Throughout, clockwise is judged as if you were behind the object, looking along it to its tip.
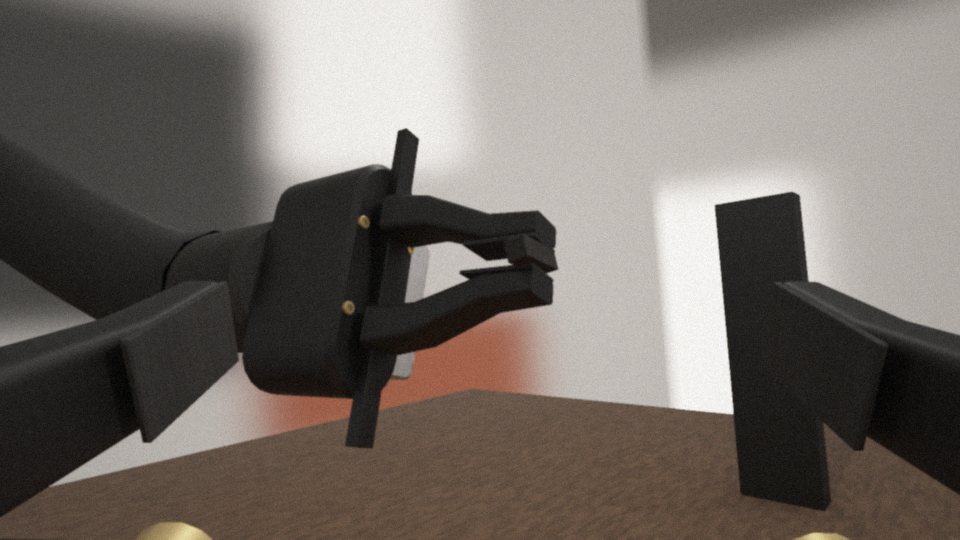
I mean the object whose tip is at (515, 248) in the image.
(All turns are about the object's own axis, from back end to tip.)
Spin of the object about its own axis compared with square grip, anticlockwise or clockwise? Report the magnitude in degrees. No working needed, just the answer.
Clockwise, 13°
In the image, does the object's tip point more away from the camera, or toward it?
Toward
